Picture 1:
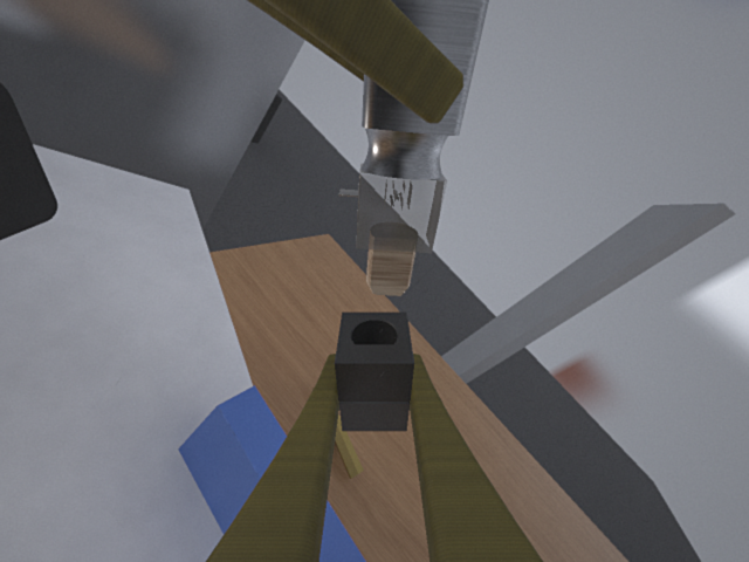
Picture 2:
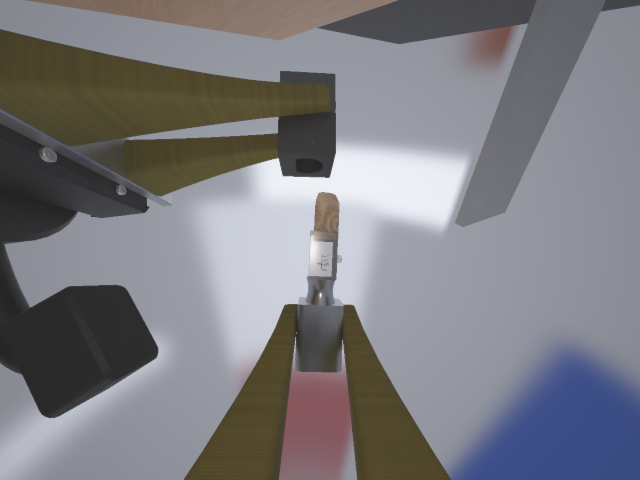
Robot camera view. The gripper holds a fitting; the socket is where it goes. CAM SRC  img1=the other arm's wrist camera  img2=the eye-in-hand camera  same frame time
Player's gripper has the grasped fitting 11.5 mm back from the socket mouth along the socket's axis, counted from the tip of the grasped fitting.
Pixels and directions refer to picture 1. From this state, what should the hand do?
Tilt the fitting's back end 4 degrees left, pivoting on its tip. Move the fitting 3.8 mm left and 8.5 mm toward the camera. Then guide it straight in.
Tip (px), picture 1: [386, 289]
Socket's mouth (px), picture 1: [374, 334]
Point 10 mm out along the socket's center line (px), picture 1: [374, 309]
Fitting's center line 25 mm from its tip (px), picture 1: [396, 217]
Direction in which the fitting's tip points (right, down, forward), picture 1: [-0.08, 0.82, 0.57]
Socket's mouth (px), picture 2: [306, 166]
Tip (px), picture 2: [324, 195]
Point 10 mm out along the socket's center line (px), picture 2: [306, 188]
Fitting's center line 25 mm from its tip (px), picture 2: [322, 250]
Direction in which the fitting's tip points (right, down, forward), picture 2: [0.04, -1.00, 0.08]
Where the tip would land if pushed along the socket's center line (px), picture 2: [324, 171]
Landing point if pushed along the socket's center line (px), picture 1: [386, 317]
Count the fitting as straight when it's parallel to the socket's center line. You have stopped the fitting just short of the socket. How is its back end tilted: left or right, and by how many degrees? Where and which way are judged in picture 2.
Left, 2°
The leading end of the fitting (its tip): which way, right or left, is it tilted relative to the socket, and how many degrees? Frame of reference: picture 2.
Right, 2°
